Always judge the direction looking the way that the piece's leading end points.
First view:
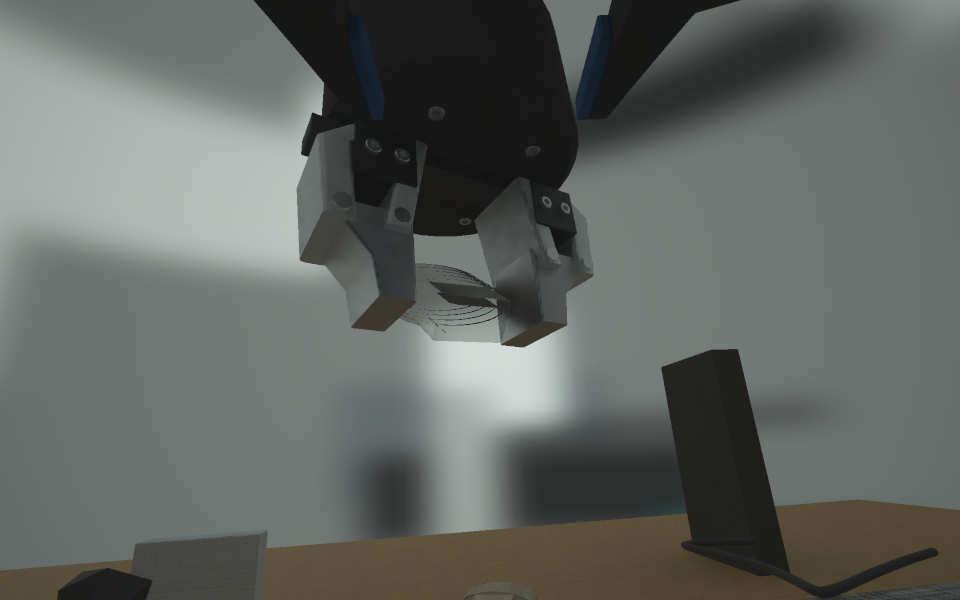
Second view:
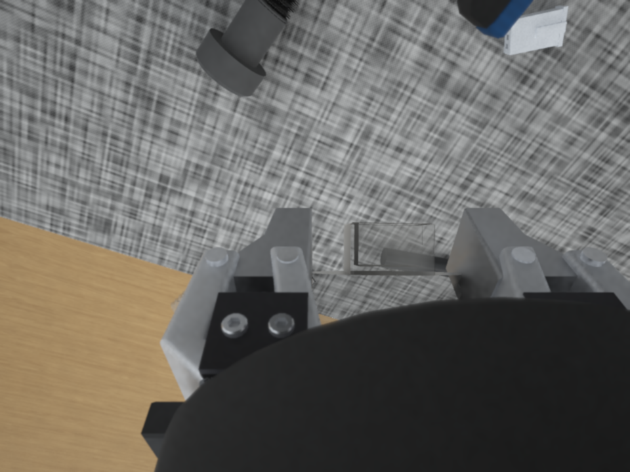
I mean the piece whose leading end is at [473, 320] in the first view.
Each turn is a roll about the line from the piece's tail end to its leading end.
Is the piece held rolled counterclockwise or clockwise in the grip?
clockwise
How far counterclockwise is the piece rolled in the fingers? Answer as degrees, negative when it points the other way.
-5
